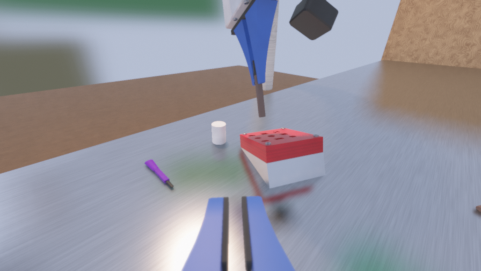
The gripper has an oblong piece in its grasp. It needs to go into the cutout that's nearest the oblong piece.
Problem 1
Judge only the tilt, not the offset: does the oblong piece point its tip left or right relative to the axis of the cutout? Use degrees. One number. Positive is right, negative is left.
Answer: 3
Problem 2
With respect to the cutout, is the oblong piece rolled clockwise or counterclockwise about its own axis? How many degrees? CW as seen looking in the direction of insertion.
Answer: Hard to tell from this view: probably between 38° clockwise and 27° counterclockwise. I'd look again from closer, or from another side.
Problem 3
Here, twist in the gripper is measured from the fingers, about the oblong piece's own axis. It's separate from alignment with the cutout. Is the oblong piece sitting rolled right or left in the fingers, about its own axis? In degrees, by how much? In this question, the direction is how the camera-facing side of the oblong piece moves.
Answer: Can't tell exactly from this view: probably between 14° left and 50° right. A closer look or another angle would help.
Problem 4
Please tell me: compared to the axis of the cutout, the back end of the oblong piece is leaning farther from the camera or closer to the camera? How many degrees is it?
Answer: Can't tell exactly from this view: probably between 23° closer and 12° farther. A closer look or another angle would help.
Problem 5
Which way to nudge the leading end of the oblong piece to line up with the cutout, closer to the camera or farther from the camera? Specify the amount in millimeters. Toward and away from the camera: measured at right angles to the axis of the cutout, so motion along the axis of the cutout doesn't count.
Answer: Can't tell exactly from this view: somewhere between 2 mm closer and 19 mm farther. I'd look again from closer, or from another side.
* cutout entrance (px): (265, 140)
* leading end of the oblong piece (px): (262, 116)
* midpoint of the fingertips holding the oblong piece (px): (258, 84)
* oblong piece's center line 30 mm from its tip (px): (259, 89)
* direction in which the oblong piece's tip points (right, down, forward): [0.13, 0.97, 0.20]
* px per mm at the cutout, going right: 0.9
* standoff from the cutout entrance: 27 mm
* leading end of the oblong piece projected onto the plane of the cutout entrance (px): (263, 141)
